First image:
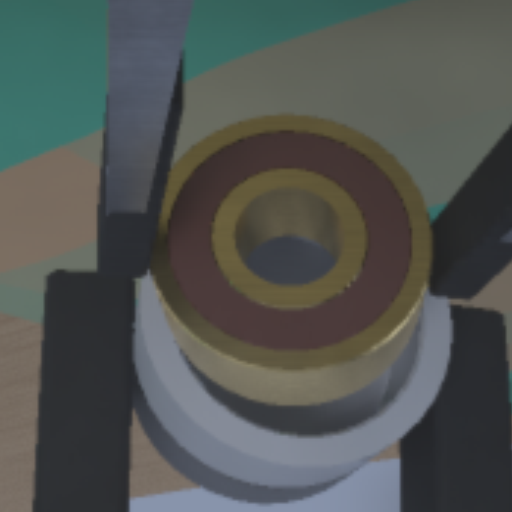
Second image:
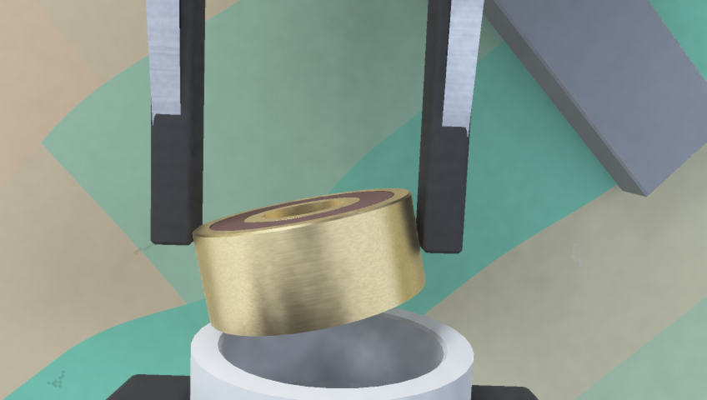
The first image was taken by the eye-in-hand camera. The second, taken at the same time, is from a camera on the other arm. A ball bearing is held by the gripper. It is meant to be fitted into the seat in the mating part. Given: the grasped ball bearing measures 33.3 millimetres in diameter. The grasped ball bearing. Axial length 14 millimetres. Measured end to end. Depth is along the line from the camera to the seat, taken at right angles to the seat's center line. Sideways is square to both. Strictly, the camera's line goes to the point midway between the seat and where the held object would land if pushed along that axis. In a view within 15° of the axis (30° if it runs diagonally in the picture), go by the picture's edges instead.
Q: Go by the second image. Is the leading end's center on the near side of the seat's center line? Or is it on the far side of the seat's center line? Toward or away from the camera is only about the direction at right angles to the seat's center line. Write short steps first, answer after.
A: The second image: leading end at [318, 296], seat at [333, 340]
The first image: leading end at [291, 280], seat at [300, 310]
Let g be the gap along the axis, d the offset away from the second image's camera, and s the offset to the right in the second image
s ≈ -2.5 mm
In the second image it looks 6.6 mm out along the axis: 0.94 g + 0.34 d = 6.6
In the first image it looks 2.6 mm out along the axis: 0.4 g + 0.79 d + 0.47 s = 2.6
Solving: g = 6.5 mm, d = 1.5 mm
Final answer: Far side
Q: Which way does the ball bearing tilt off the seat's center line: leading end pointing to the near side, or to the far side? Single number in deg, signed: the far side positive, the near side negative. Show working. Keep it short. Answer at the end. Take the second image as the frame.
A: If it were straight, the ball bearing would be seen about 74° from end-on
It's seen about 75° from end-on
Its tail end leans 75 - 74 = 1° to the far side, so its leading end points to the near side
Final answer: -1
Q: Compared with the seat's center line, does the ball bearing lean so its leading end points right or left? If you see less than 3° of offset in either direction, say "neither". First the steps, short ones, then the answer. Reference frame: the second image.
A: Leading end at [318, 296]
10 mm back along its center line: [307, 233]
If it were straight, that would be at [320, 232]
The difference has a component of 13.9 px left
At about 6.55 px/mm, that's 13.9 / 6.55 = 2.1 mm
Its tail end leans asin(2.1 / 10) = 12° that way, so its leading end points right
Final answer: Right
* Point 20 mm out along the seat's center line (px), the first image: [336, 253]
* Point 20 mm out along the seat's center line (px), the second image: [338, 211]
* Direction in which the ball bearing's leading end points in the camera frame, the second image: [0.17, 0.98, 0.11]
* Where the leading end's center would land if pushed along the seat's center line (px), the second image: [317, 336]
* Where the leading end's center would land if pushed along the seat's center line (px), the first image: [281, 297]
